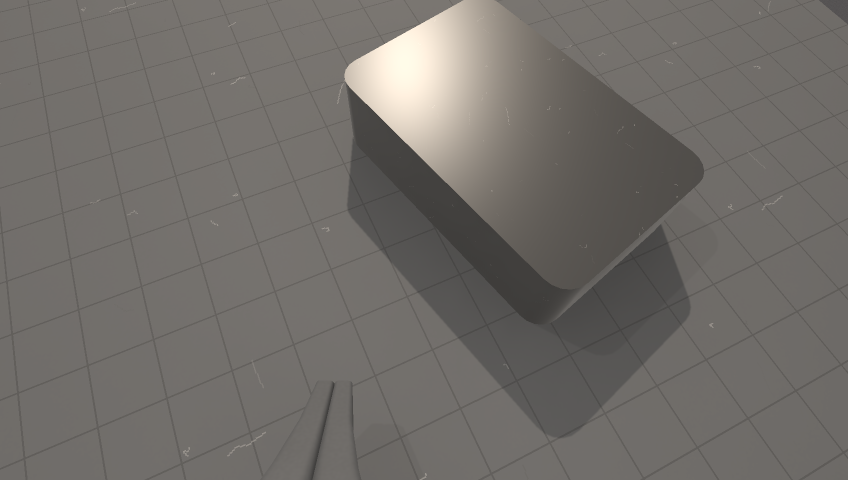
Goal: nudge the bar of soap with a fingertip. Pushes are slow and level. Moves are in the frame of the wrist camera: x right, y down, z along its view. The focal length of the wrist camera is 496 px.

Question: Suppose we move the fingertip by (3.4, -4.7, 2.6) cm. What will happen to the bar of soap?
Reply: It slides along with almost no turn.

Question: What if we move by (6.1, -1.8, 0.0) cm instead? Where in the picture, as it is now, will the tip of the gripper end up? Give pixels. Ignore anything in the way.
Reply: (625, 317)

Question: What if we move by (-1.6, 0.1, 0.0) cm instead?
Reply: (260, 405)

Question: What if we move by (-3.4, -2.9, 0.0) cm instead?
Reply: (174, 266)
